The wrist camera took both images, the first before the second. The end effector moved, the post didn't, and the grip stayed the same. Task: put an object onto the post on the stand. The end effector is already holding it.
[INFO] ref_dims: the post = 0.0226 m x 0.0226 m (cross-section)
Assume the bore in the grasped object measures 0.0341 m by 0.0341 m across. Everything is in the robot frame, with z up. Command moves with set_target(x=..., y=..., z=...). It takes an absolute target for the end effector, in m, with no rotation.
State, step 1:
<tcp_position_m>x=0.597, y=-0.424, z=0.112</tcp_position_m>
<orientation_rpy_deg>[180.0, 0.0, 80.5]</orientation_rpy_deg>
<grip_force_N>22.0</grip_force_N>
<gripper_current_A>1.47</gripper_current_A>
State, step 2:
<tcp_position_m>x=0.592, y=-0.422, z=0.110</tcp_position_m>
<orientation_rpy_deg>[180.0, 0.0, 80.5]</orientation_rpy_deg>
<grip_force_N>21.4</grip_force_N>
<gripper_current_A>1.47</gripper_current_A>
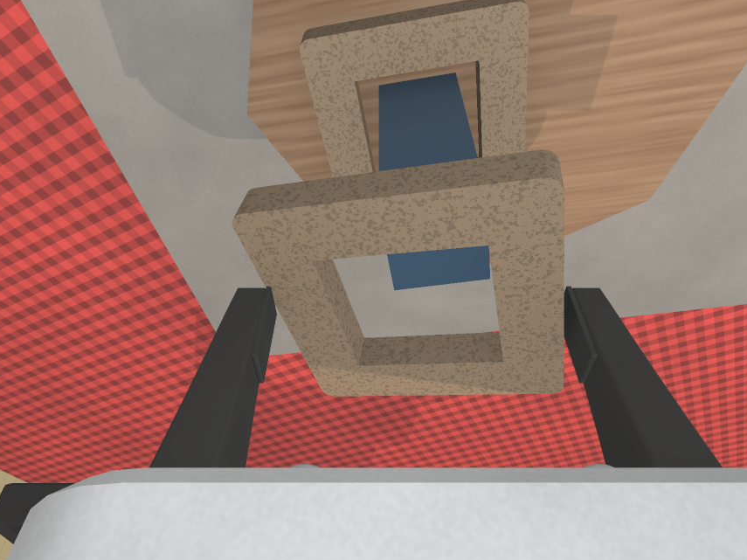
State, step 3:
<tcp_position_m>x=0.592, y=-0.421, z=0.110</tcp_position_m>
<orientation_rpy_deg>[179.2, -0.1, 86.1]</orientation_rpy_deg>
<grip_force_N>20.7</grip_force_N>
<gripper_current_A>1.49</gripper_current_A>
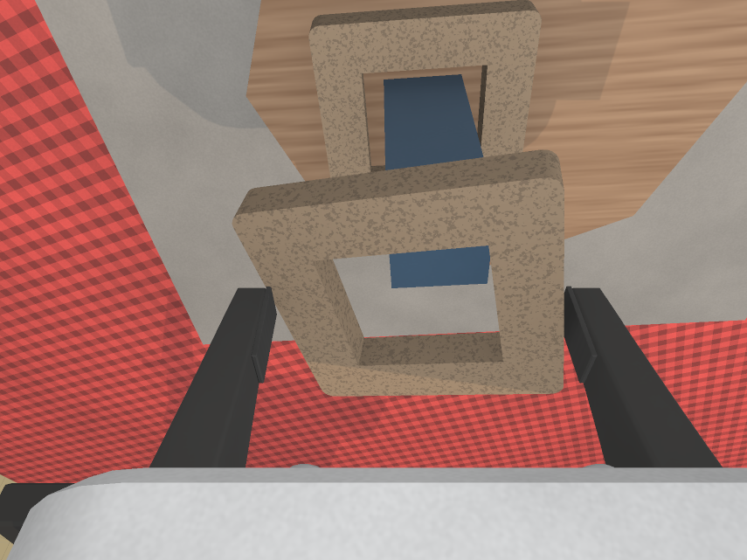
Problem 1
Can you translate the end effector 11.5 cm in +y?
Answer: set_target(x=0.592, y=-0.306, z=0.110)
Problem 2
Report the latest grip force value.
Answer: 20.7 N
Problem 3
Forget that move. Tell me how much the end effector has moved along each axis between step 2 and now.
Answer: x=0.000, y=0.001, z=0.000
